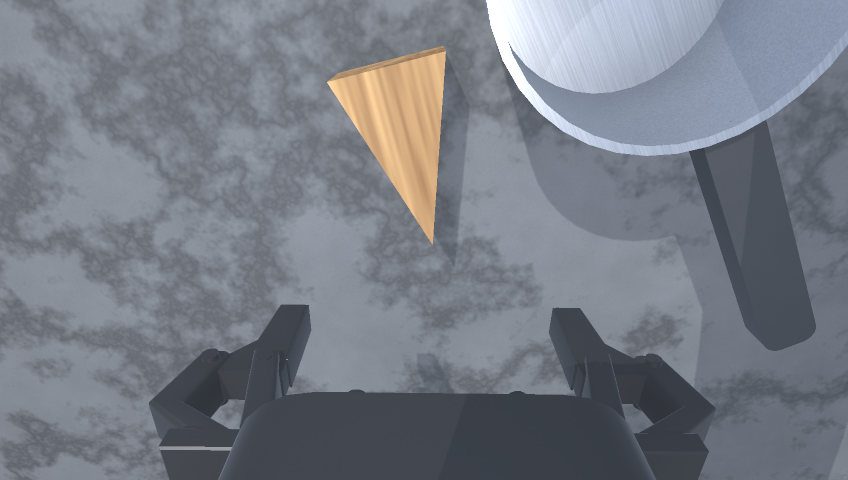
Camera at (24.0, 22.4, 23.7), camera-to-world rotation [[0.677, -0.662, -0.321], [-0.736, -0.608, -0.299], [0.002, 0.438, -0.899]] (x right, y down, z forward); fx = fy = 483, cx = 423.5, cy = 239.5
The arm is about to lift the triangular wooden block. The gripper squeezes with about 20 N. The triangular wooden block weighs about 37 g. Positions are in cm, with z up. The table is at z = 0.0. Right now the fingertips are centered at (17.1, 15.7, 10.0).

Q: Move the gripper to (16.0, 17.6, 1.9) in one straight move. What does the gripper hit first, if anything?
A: Nothing
